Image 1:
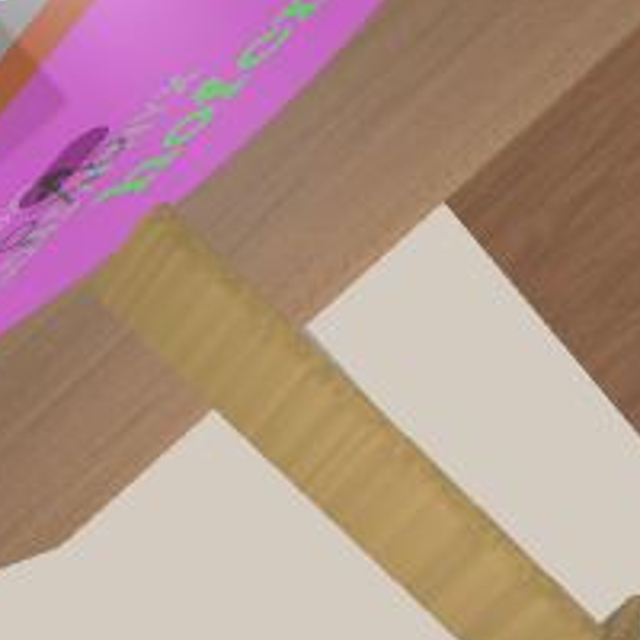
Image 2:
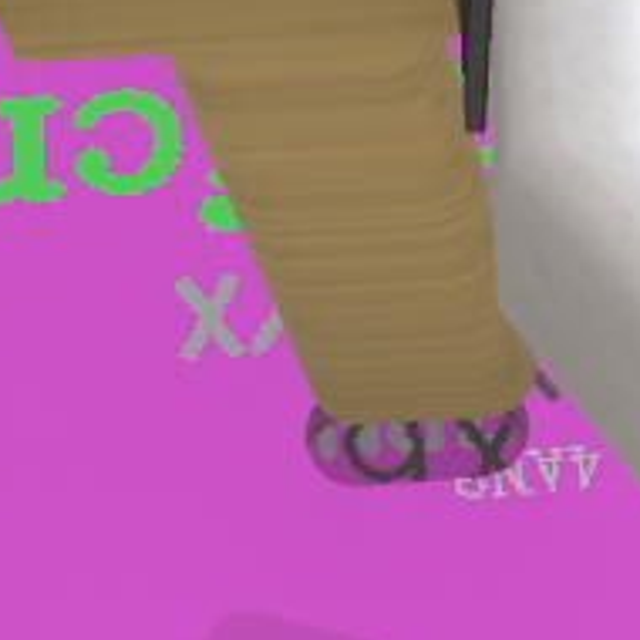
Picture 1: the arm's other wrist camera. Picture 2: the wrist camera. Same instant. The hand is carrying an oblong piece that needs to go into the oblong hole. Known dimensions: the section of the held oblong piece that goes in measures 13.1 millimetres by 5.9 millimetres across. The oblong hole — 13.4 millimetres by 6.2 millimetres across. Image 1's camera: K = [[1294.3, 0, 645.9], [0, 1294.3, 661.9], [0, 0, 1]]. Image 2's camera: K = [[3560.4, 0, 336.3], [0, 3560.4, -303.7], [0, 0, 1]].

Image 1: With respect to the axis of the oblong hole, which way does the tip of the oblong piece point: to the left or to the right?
left
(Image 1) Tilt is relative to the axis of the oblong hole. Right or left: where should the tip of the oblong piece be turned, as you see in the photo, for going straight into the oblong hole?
right
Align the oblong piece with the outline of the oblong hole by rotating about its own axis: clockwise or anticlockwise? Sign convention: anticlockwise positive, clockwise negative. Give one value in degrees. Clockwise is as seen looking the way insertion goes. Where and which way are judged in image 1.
5
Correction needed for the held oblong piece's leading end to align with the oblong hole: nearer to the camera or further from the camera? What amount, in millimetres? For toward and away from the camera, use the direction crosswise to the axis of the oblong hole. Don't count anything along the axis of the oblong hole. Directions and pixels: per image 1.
0 mm
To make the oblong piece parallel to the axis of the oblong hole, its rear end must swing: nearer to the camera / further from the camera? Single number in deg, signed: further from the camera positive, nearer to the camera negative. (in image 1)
5
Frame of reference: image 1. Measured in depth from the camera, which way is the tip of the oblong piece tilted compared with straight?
Away from the camera
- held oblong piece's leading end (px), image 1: (130, 249)
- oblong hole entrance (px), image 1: (63, 168)
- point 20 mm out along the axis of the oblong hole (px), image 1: (198, 332)
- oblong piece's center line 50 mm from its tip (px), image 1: (483, 588)
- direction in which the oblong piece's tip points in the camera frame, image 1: [-0.70, -0.69, -0.18]
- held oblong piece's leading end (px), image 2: (422, 371)
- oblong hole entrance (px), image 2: (417, 431)
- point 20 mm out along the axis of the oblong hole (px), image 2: (429, 307)
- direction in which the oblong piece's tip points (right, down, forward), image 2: [0.14, 0.50, 0.85]
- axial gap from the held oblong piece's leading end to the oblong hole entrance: 10 mm
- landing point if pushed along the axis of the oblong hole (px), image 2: (417, 429)
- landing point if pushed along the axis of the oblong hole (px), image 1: (64, 167)
